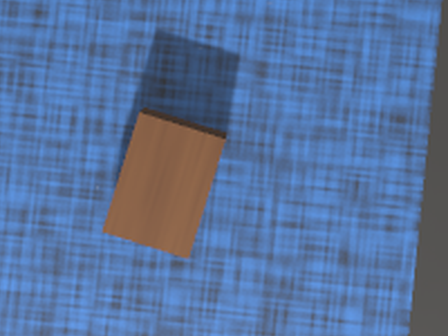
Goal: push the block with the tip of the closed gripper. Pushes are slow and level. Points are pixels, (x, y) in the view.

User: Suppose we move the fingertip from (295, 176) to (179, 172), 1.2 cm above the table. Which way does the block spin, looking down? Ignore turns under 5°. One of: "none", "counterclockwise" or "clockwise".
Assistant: counterclockwise
